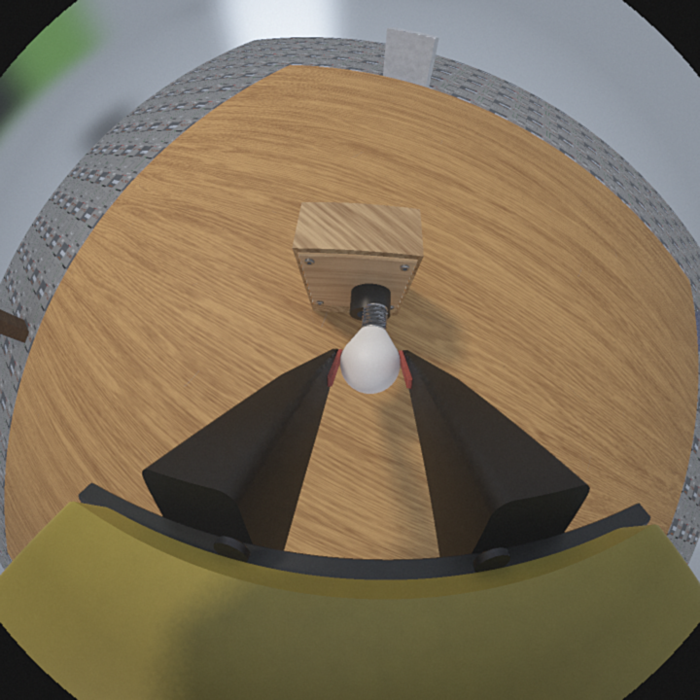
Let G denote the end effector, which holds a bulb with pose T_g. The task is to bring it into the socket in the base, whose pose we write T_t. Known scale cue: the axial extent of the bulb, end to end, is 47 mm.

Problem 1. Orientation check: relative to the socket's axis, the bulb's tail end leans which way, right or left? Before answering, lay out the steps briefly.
Leading end at (375, 308)
30 mm back along its center line: (370, 360)
If it were straight, that would be at (373, 361)
The difference has a component of 2.8 px left
At about 1.92 px/mm, that's 2.8 / 1.92 = 1.5 mm
Its tail end leans asin(1.5 / 30) = 3° that way, so its leading end points right
=> left

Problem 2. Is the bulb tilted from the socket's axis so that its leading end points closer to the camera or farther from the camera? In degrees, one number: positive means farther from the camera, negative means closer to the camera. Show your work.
If it were straight, the bulb would be seen about 68° from end-on
It's seen about 61° from end-on
Its tail end leans 68 - 61 = 7° closer to the camera, so its leading end points farther from the camera
=> +7

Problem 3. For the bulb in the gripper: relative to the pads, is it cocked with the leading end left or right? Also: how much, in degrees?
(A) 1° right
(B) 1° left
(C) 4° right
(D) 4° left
C

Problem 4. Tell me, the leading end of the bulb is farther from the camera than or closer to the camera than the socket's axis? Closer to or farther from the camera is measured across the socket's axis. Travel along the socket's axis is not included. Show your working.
Leading end at (375, 308), socket at (369, 315)
Gap along the axis ≈ 0.9 mm
Pushed straight in, it lands at (375, 307)
Its miss has a component of 8.0 px closer to the camera
Scale that way ≈ 0.64 px/mm
Offset = 8.0 / 0.64 = 12.5 mm
=> closer
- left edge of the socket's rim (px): (357, 314)
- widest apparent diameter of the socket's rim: 25 px
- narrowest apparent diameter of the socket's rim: 9 px
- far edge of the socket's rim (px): (369, 319)
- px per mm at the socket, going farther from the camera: 0.6
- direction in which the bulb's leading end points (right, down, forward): [0.12, -0.93, 0.33]
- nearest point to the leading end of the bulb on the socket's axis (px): (369, 316)
